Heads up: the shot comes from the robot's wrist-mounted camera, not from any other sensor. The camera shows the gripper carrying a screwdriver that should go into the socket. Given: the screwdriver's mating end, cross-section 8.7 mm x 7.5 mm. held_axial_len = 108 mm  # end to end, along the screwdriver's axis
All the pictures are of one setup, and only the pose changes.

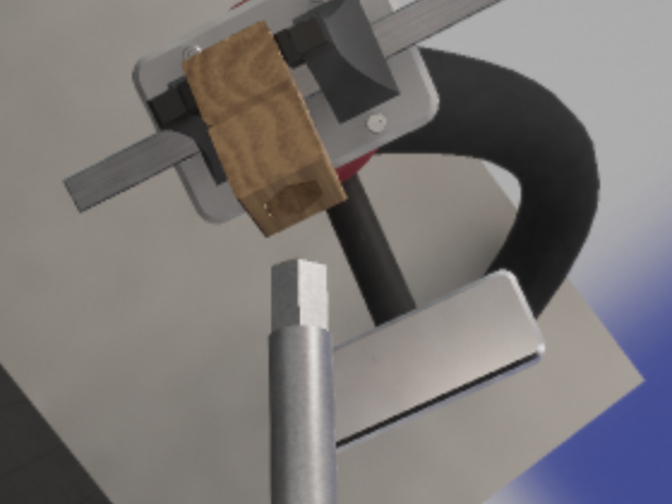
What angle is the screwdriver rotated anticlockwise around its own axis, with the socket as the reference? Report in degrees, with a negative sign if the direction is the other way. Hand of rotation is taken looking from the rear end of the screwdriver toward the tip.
-15
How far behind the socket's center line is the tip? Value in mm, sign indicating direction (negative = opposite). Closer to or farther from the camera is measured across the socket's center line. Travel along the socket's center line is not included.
+2.7
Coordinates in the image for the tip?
(298, 269)
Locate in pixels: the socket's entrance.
(293, 199)

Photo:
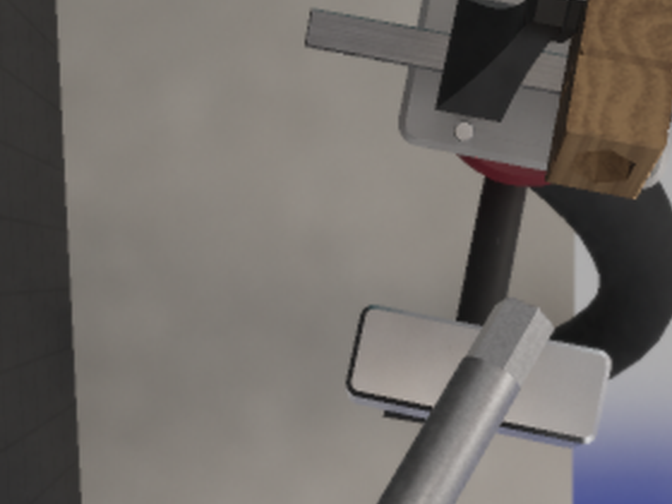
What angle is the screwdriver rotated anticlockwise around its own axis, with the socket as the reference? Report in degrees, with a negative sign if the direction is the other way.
-15
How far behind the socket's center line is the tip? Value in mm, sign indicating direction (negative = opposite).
+3.4
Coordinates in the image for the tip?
(526, 313)
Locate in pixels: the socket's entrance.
(602, 166)

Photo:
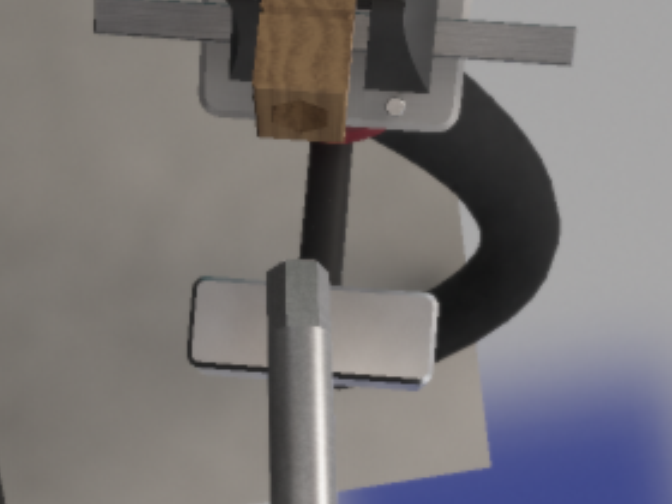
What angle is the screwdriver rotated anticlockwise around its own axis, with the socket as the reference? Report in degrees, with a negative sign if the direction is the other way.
+23
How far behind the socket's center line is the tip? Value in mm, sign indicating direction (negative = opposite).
+0.5
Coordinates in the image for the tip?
(297, 269)
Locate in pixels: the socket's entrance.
(300, 116)

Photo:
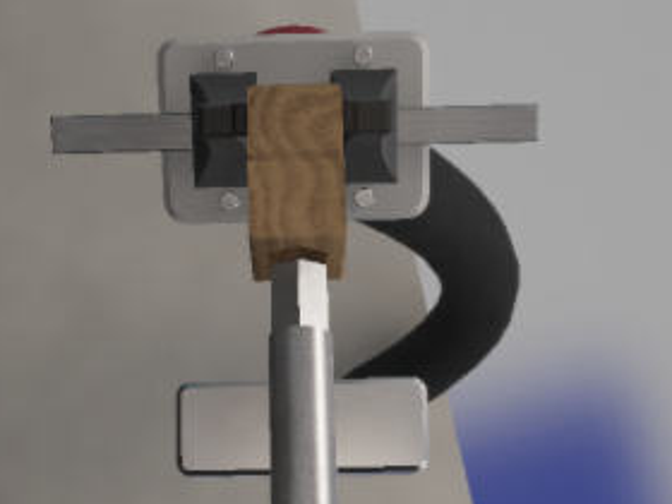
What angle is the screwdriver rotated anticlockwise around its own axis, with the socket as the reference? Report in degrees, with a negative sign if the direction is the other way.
0
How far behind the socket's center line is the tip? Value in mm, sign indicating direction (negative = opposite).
0.0
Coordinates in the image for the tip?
(298, 269)
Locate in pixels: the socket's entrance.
(298, 260)

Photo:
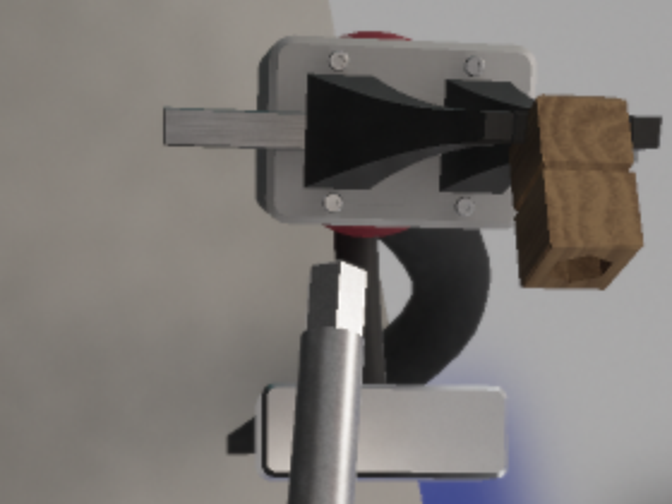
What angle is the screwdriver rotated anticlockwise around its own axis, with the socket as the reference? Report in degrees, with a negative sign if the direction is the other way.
0
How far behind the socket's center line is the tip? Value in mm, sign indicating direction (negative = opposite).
-7.2
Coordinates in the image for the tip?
(337, 272)
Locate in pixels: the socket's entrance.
(579, 269)

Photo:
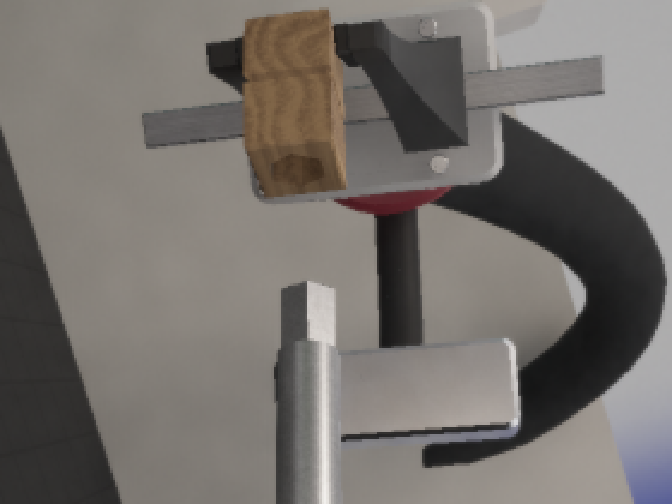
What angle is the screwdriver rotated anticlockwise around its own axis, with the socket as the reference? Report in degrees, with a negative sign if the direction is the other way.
-10
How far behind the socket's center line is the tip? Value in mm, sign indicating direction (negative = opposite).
-0.2
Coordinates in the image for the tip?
(307, 294)
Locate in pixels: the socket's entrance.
(296, 170)

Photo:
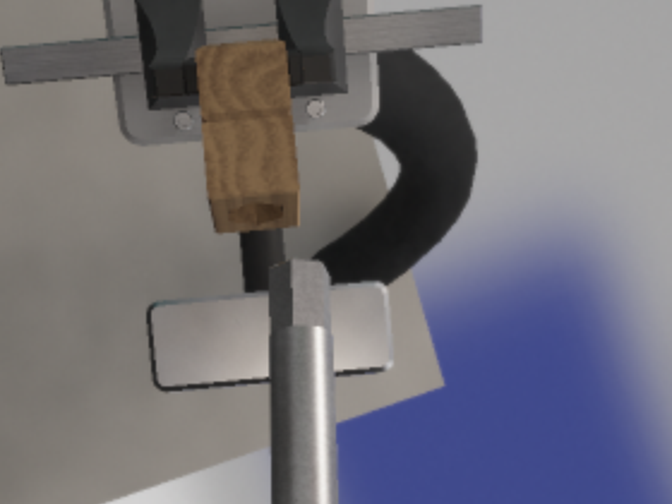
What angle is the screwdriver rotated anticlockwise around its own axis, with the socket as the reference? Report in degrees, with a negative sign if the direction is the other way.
+13
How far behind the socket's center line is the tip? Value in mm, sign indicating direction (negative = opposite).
-7.9
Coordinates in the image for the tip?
(299, 269)
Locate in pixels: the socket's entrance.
(256, 213)

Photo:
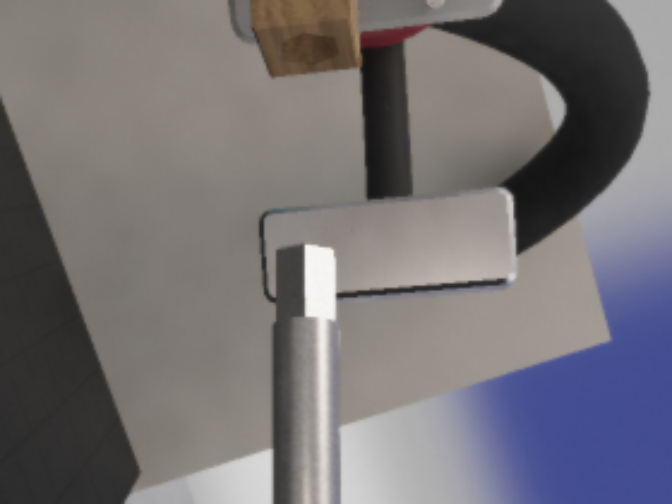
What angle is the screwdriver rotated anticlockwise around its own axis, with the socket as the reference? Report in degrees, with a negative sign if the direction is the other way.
-8
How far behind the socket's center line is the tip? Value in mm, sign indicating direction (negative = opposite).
+0.7
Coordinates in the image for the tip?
(305, 251)
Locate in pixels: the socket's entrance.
(308, 49)
